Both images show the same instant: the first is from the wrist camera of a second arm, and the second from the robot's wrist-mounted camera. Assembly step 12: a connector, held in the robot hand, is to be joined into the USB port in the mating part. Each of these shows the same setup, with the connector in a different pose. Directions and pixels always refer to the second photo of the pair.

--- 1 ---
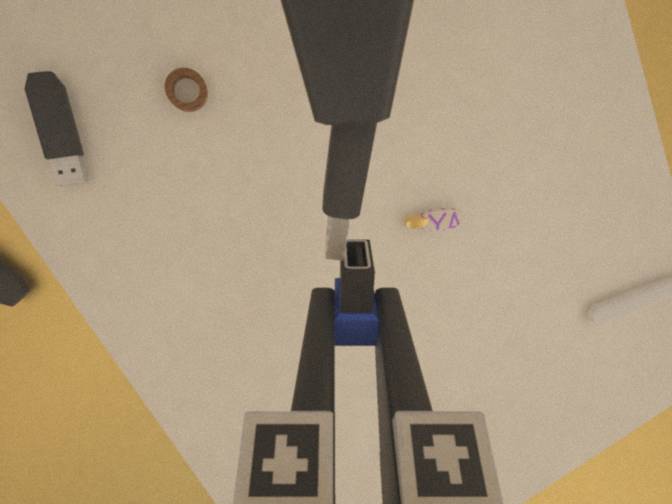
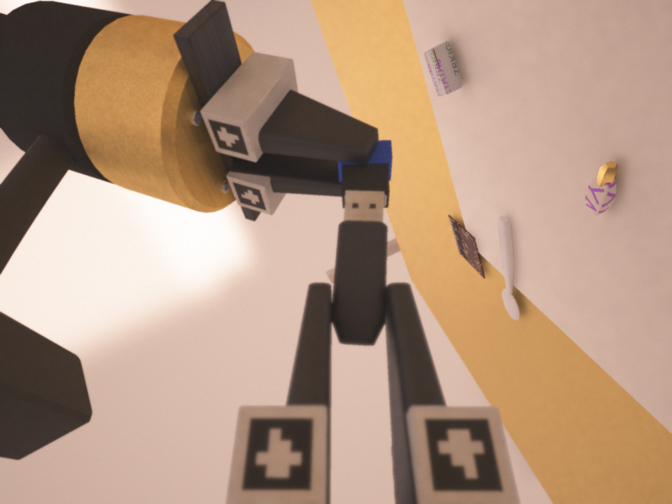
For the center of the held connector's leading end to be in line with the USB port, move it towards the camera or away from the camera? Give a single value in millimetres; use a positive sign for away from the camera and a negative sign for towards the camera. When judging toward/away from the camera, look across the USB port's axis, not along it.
+5.7

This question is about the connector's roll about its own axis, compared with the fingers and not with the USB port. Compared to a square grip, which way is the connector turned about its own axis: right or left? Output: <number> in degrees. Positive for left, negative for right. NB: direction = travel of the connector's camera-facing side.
+3.6

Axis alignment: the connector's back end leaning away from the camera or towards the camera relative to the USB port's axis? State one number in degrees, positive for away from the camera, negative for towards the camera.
+7.2

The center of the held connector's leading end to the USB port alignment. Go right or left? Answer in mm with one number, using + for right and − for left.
+0.2

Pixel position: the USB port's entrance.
[365, 201]

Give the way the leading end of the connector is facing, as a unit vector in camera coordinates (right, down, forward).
[0.08, -0.90, 0.43]

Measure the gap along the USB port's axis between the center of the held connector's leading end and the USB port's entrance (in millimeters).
2.2 mm

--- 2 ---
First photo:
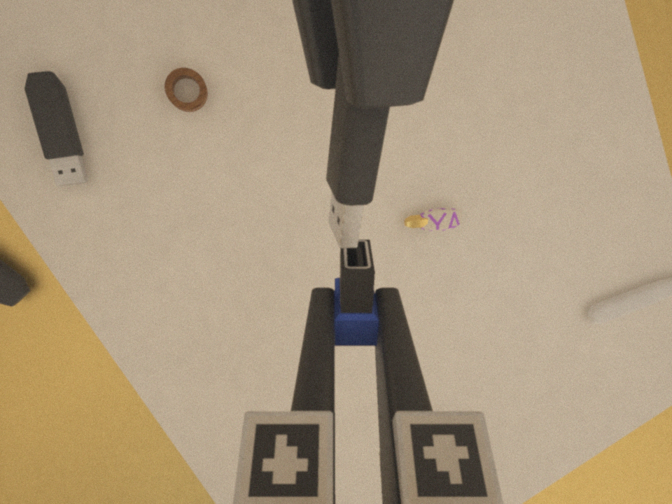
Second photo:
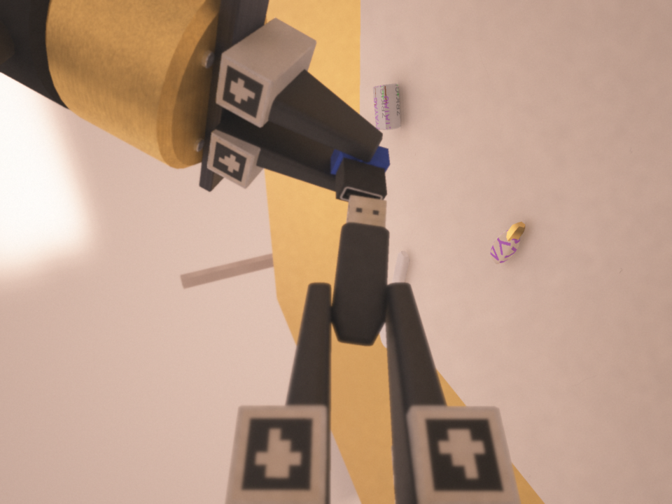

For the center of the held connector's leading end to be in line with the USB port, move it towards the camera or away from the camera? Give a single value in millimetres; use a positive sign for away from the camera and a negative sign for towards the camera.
+3.2

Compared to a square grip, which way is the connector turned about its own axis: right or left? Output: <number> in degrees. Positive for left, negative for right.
-6.2

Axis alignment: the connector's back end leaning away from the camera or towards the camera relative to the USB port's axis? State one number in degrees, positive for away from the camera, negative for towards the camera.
+3.8

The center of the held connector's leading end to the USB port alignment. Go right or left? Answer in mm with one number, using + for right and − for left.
-1.9

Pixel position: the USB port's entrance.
[361, 197]

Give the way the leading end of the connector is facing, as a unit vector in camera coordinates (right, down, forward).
[0.11, -0.85, 0.52]

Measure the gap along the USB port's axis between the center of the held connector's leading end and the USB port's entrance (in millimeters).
5.2 mm

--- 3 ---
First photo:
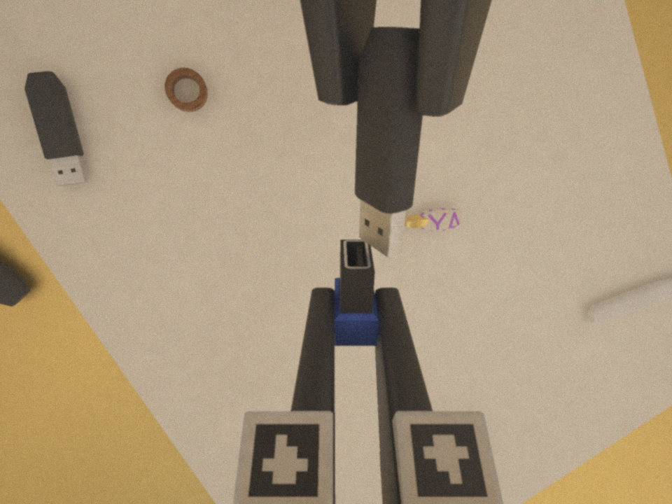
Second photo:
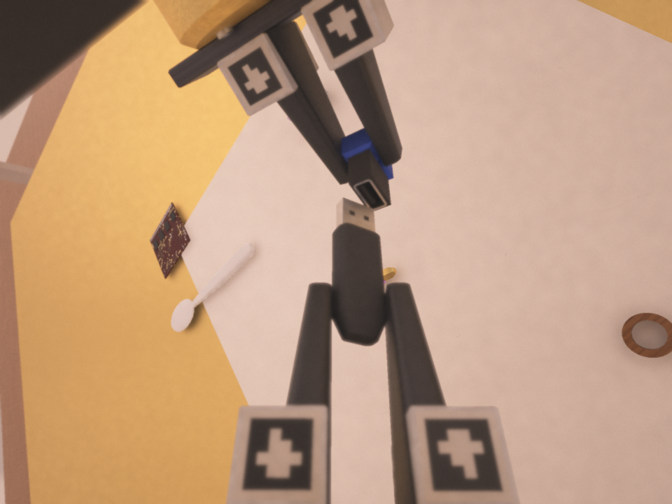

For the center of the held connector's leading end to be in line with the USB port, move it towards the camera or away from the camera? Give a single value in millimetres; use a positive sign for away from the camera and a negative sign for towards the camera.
-2.2

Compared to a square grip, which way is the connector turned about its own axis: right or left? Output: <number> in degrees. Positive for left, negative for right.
-28.3

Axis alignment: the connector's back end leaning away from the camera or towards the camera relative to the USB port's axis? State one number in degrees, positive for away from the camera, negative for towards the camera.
0.0

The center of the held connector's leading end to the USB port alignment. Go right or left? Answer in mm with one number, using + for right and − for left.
+5.2

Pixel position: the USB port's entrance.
[370, 195]

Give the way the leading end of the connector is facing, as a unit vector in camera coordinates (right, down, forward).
[0.01, -0.81, 0.59]

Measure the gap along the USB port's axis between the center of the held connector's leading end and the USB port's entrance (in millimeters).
2.5 mm

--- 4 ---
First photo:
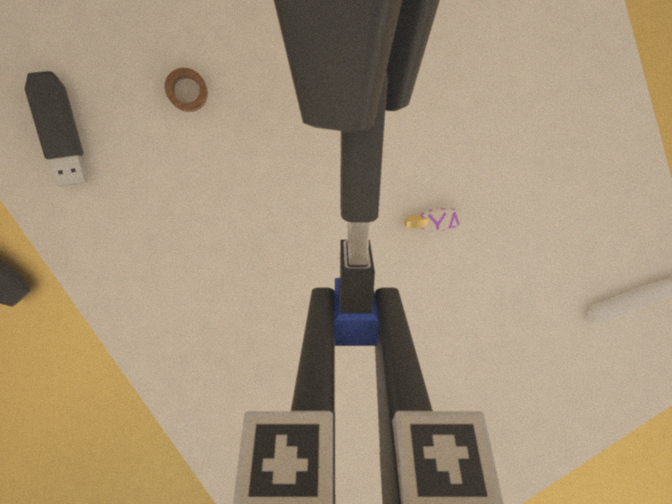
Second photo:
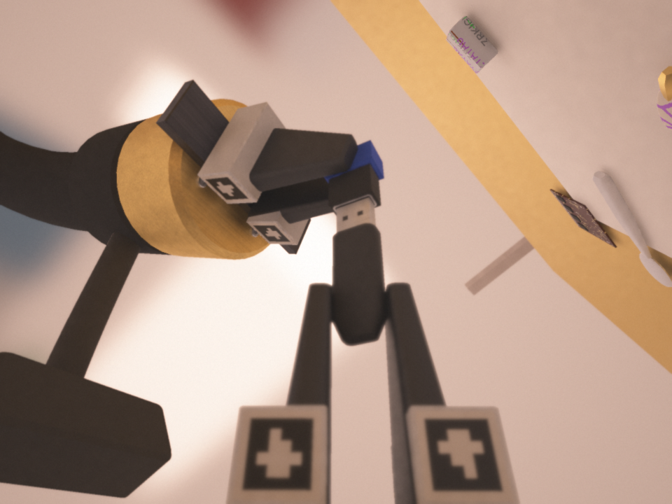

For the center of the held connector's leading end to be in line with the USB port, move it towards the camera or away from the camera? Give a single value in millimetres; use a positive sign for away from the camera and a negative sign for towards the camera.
0.0

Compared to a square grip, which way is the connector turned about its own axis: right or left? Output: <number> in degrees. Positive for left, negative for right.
+27.1

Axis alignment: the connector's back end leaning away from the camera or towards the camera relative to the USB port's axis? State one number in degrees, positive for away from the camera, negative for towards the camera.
0.0

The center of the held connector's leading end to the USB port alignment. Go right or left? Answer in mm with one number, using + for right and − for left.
-0.1

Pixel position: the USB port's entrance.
[354, 206]

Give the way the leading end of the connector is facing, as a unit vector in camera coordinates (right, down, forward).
[0.01, -0.81, 0.59]

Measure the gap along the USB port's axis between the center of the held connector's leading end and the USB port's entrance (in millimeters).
0.2 mm

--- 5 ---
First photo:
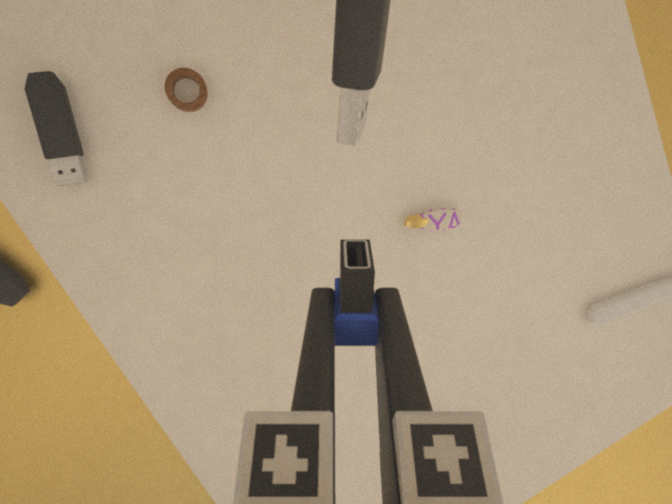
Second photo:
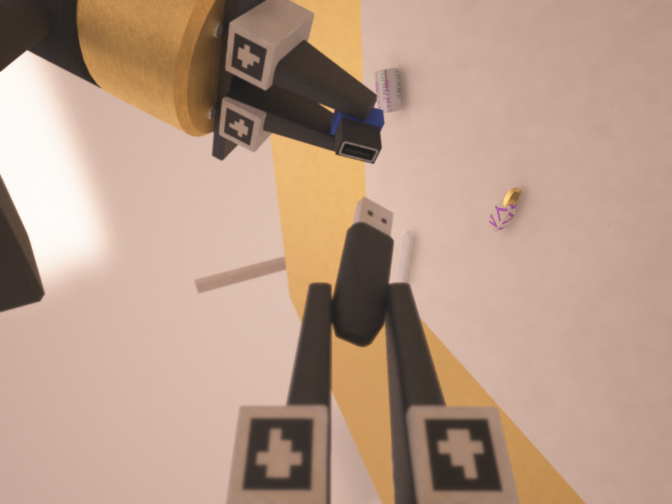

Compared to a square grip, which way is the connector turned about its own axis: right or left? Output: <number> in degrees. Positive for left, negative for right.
-30.4

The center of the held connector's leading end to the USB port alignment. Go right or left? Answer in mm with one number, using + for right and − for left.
-4.6

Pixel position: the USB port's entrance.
[358, 152]

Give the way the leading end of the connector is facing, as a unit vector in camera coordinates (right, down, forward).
[0.18, -0.79, 0.58]

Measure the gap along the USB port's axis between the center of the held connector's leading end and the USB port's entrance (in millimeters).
29.0 mm

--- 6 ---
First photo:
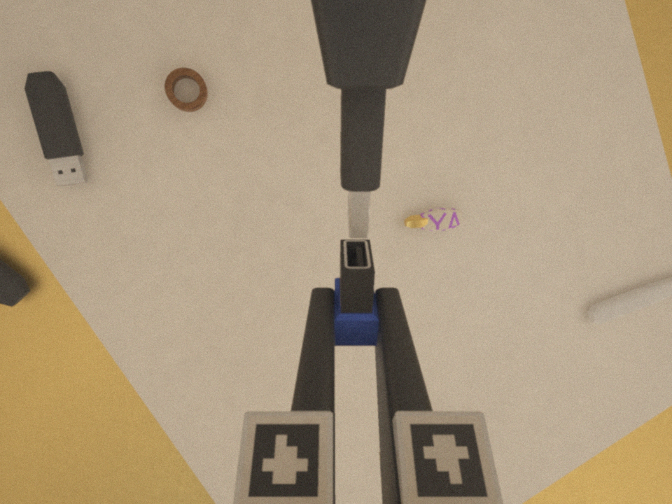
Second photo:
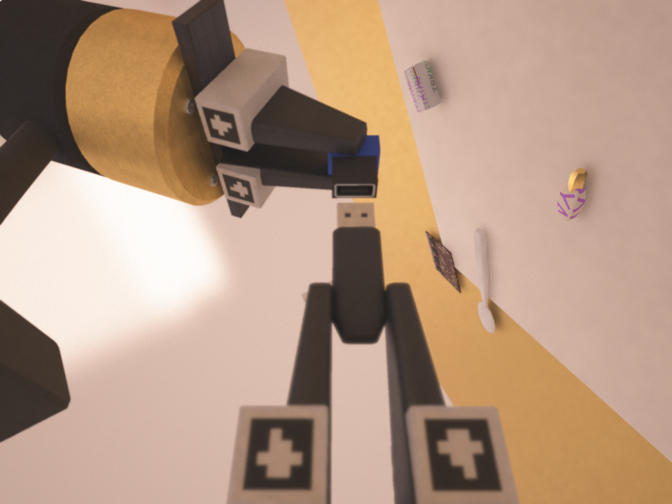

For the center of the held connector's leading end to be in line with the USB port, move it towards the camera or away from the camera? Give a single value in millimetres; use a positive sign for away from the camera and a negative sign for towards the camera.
0.0

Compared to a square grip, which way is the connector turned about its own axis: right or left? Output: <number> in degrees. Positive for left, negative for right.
0.0

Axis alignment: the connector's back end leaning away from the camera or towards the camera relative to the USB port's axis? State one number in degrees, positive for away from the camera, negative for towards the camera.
0.0

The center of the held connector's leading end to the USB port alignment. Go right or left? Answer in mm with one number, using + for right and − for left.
0.0

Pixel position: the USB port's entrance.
[354, 190]

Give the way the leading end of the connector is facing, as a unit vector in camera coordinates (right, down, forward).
[0.01, -0.81, 0.59]

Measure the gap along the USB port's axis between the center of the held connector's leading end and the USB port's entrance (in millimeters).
7.6 mm
